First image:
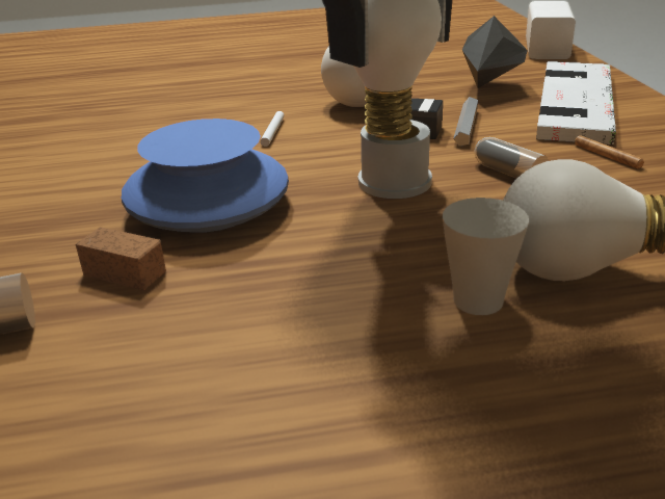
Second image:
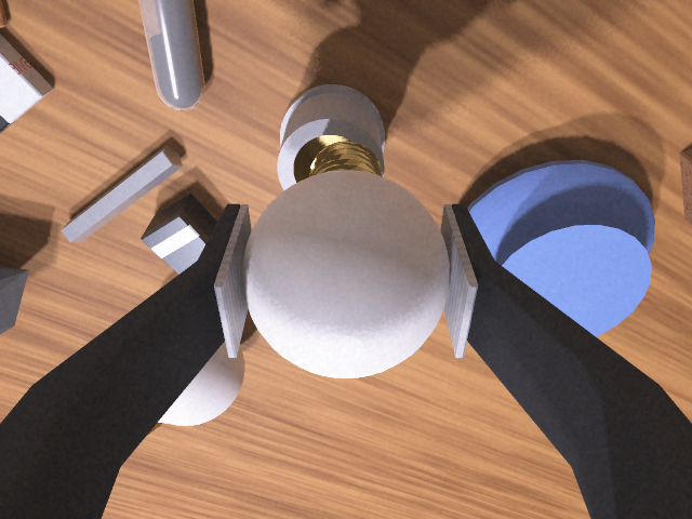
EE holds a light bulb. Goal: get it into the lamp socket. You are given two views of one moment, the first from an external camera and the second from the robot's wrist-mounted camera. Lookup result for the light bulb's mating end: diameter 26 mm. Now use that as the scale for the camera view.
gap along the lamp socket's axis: 2.5 mm
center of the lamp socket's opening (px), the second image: [330, 170]
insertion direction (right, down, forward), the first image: [0.04, 0.85, 0.52]
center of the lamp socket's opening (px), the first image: [395, 131]
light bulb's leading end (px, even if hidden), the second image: [346, 173]
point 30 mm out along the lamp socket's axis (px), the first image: [395, 78]
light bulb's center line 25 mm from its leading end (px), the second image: [346, 209]
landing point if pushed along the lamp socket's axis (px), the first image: [388, 133]
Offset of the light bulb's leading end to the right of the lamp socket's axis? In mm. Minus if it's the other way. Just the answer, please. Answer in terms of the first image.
-3.8
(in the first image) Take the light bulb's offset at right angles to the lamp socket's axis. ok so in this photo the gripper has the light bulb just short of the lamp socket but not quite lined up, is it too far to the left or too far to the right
too far to the left
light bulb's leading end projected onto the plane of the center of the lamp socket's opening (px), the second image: [346, 170]
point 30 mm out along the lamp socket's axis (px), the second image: [328, 214]
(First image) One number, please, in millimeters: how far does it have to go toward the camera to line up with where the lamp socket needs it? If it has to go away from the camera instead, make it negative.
-3.9 mm
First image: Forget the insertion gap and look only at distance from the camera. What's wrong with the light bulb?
Too close to the camera.
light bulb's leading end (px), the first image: [388, 129]
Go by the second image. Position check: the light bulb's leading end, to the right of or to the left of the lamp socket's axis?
right
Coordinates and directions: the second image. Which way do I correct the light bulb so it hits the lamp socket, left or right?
left
